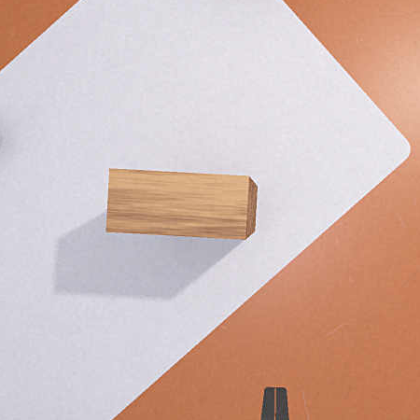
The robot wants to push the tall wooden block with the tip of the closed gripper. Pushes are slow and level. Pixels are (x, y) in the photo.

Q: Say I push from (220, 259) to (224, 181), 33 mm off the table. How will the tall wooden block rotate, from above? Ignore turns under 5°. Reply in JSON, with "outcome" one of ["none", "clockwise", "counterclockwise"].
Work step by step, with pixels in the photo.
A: In the photo, it goes mostly up.
The center of mass is at (194, 205).
The push's line passes right of the center of mass.
Pushing up, right of the center of mass, turns it counterclockwise.
Answer: {"outcome": "counterclockwise"}
